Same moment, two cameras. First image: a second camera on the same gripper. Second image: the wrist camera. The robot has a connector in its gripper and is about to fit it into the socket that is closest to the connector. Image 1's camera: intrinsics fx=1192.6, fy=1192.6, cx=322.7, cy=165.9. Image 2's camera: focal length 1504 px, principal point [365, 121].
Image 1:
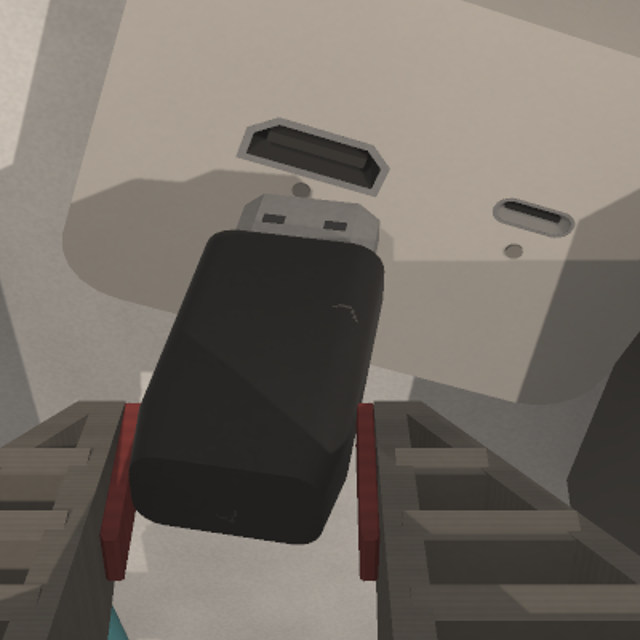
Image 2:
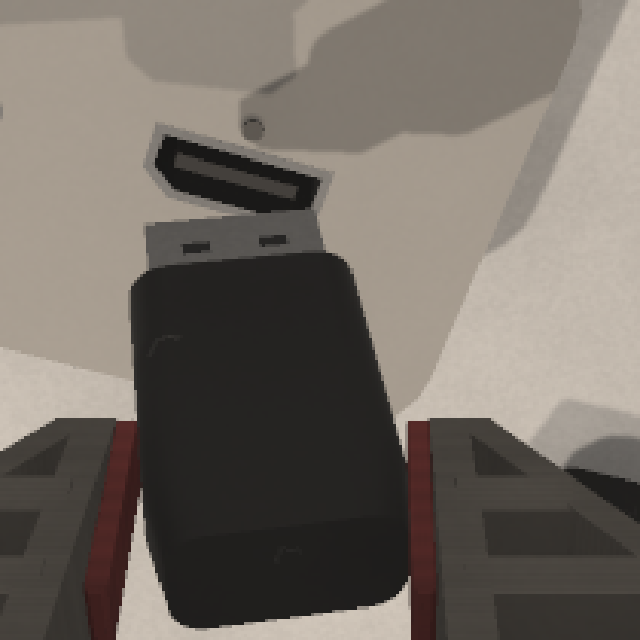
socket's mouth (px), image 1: [316, 154]
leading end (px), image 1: [312, 214]
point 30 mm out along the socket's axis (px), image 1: [300, 365]
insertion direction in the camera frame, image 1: [0.04, -0.64, 0.77]
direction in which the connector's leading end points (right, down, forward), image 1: [0.17, -0.56, 0.81]
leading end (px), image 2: [230, 237]
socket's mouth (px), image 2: [235, 180]
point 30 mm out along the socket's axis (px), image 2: [220, 378]
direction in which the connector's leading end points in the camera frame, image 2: [-0.17, -0.50, 0.85]
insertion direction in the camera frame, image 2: [-0.04, -0.43, 0.90]
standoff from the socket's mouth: 0.99 cm
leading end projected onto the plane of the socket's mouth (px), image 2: [235, 181]
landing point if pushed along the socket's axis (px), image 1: [316, 154]
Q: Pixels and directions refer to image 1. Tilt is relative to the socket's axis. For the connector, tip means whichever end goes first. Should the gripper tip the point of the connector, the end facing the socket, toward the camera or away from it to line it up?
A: Toward the camera
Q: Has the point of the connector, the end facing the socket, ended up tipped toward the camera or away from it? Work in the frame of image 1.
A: Away from it
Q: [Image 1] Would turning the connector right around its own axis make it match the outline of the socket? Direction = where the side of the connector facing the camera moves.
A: yes
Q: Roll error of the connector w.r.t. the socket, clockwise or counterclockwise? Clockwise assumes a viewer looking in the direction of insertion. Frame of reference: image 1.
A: counterclockwise
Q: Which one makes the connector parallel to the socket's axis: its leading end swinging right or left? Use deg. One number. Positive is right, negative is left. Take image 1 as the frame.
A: -8
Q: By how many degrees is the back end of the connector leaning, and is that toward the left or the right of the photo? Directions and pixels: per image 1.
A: 8°, toward the left.
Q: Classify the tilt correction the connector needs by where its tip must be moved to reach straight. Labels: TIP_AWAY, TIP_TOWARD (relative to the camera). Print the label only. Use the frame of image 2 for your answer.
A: TIP_AWAY
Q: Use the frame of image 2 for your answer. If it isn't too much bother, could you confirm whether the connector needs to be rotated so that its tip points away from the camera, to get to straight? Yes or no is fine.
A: Yes
